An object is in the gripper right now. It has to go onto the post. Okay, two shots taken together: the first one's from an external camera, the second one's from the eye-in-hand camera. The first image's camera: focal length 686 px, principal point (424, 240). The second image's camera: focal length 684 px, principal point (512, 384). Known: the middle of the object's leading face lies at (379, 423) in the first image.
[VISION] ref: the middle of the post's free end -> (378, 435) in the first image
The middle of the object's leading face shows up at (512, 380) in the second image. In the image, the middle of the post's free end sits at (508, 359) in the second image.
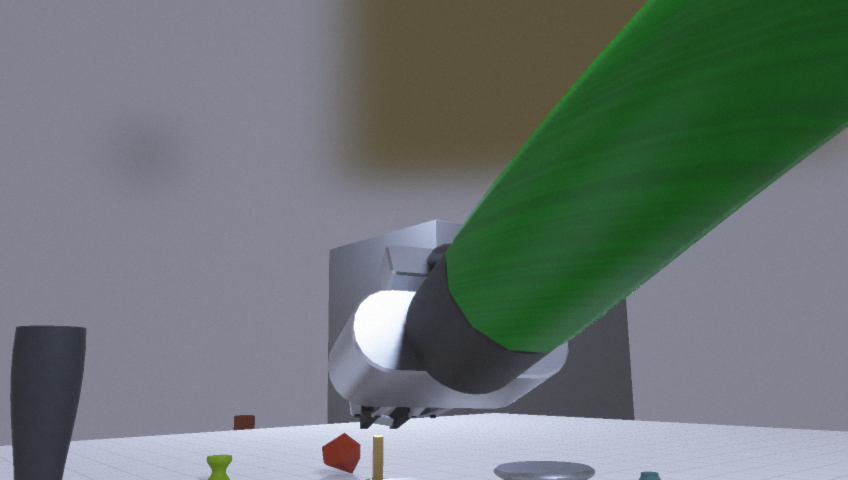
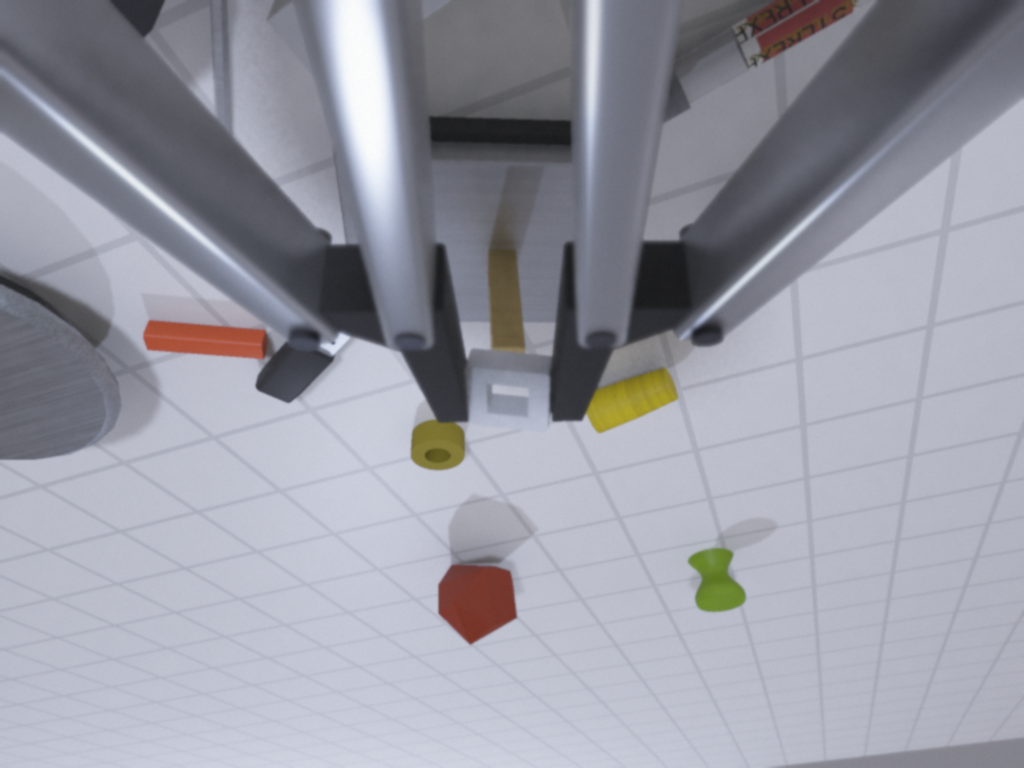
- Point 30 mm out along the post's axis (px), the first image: (379, 396)
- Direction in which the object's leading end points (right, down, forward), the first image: [-0.21, 0.97, -0.16]
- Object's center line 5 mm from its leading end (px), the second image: (508, 398)
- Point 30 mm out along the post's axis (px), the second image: (515, 466)
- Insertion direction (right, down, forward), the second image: [-0.05, -0.70, 0.72]
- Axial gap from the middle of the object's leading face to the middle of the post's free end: 10.2 mm
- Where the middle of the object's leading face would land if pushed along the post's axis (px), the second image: (509, 348)
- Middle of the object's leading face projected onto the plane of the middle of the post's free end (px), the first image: (379, 436)

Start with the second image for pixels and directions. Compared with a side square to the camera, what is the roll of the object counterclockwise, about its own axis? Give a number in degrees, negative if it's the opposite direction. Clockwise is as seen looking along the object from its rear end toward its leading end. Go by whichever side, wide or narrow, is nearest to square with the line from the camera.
10

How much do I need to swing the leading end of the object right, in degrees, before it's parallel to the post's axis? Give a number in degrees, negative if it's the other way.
-12

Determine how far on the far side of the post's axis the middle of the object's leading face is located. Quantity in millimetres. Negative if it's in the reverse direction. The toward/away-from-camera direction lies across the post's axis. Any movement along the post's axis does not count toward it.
-3.4

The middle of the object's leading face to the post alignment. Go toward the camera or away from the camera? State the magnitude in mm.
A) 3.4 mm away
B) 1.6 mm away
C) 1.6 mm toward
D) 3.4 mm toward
A
